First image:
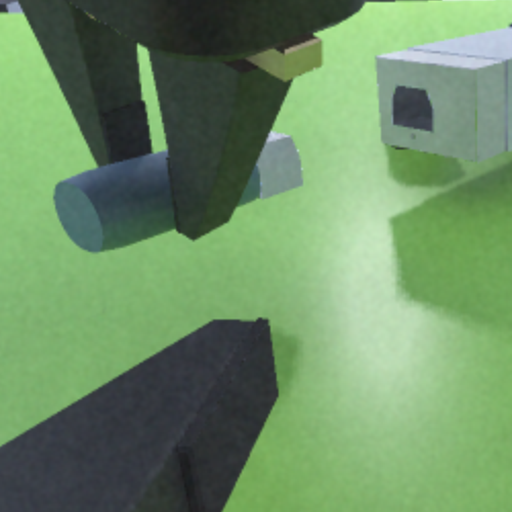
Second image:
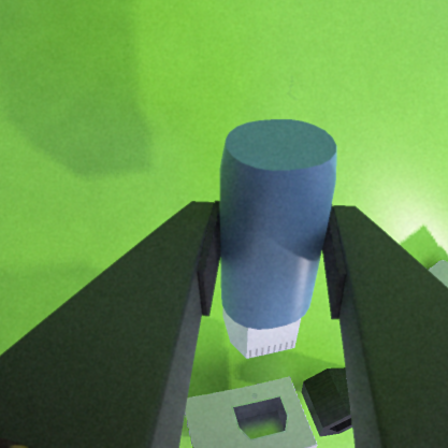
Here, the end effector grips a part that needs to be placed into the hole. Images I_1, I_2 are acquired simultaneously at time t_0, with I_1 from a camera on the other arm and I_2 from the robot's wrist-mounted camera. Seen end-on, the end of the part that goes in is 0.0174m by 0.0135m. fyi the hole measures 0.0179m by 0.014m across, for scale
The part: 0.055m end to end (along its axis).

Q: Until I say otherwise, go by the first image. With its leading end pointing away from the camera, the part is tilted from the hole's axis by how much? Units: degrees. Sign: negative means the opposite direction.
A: 0
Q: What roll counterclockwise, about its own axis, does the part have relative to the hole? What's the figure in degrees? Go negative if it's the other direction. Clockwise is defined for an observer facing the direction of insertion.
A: 0
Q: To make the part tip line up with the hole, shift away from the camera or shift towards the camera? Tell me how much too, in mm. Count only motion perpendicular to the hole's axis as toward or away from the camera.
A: 1.4 mm away
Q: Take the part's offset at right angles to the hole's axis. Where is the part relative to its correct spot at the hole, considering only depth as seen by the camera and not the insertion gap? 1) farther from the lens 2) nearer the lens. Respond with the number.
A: 2
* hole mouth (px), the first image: (412, 108)
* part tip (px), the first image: (279, 156)
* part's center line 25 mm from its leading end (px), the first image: (199, 180)
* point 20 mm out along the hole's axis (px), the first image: (370, 120)
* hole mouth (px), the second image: (262, 418)
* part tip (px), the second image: (262, 331)
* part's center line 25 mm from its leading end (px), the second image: (269, 267)
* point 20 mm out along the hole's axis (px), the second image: (265, 396)
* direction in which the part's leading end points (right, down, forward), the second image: [-0.08, 0.84, 0.54]
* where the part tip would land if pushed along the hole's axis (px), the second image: (255, 415)
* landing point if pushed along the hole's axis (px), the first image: (417, 113)
